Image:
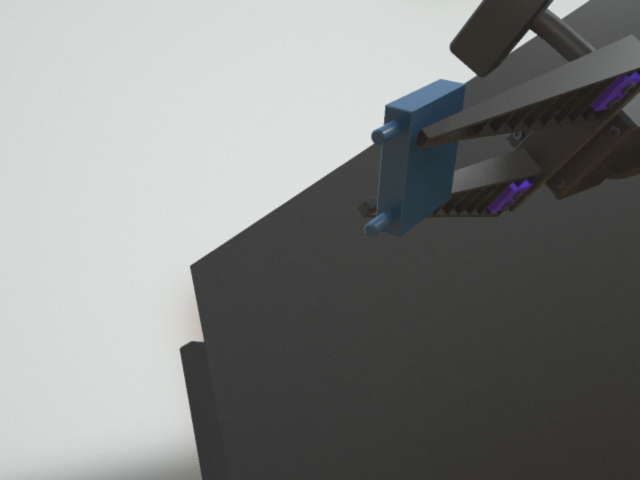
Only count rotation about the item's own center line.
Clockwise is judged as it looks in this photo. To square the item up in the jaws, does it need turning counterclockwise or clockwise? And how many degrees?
32 degrees clockwise

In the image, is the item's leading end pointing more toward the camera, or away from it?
Toward

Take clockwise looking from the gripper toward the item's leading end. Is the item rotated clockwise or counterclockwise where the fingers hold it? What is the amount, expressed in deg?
32 degrees clockwise

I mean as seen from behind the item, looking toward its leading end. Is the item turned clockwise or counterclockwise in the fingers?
Clockwise

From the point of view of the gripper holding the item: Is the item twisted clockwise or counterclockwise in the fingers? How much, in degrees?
32 degrees clockwise
